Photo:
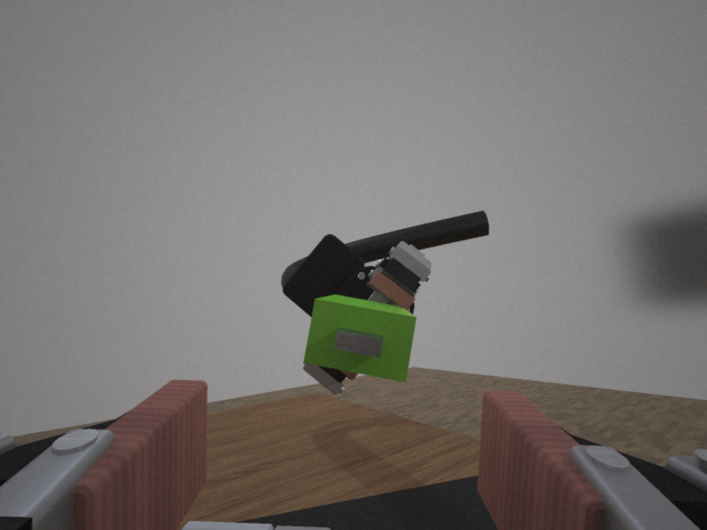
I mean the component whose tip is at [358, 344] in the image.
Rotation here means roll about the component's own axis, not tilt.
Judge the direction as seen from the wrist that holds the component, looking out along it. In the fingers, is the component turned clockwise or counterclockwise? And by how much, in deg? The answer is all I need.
Clockwise, 28 degrees

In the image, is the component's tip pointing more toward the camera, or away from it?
Toward

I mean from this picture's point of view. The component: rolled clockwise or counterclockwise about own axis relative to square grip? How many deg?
Counterclockwise, 28 degrees
